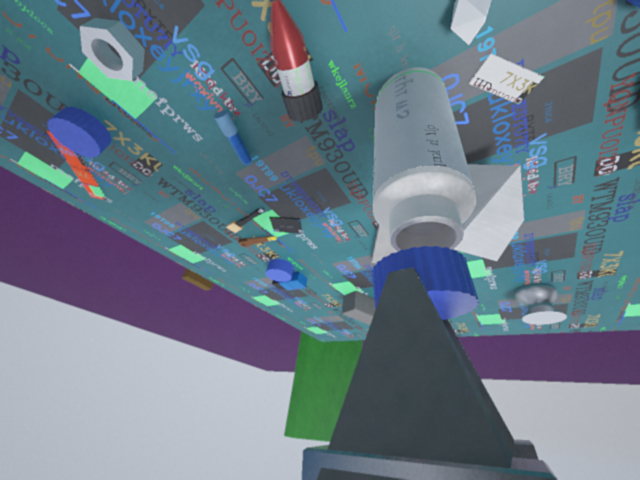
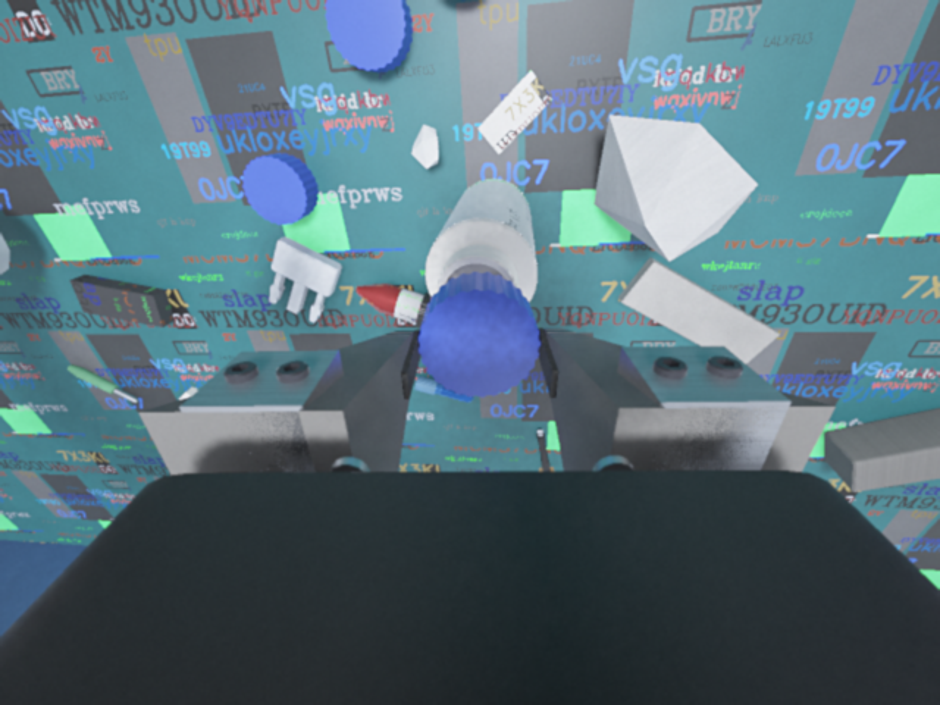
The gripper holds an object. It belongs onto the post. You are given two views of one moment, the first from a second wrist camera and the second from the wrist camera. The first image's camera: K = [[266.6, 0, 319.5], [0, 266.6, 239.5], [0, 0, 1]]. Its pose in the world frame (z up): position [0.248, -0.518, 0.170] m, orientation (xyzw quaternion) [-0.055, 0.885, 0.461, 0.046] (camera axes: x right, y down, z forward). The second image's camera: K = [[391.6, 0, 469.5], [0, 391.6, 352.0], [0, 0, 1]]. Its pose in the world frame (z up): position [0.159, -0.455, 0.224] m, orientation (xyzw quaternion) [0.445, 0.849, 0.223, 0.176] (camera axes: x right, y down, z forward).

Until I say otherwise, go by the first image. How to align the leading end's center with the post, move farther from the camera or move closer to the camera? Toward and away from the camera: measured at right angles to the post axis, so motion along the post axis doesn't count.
closer
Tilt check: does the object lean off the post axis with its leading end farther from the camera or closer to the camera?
closer
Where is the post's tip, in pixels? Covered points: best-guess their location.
(425, 239)
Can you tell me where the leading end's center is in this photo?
(417, 269)
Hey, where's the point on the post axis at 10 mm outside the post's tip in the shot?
(427, 261)
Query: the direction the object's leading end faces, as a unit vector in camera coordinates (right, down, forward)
[0.03, -0.84, 0.54]
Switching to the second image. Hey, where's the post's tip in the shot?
(476, 296)
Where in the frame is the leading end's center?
(478, 324)
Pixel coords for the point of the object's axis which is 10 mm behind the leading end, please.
(478, 338)
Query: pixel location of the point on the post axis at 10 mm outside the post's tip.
(474, 309)
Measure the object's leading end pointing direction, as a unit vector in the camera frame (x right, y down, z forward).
[0.01, -0.48, 0.88]
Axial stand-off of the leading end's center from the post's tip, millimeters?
11.7 mm
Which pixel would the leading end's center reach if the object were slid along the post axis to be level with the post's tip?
(481, 307)
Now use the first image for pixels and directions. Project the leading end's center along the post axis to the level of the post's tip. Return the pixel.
(415, 244)
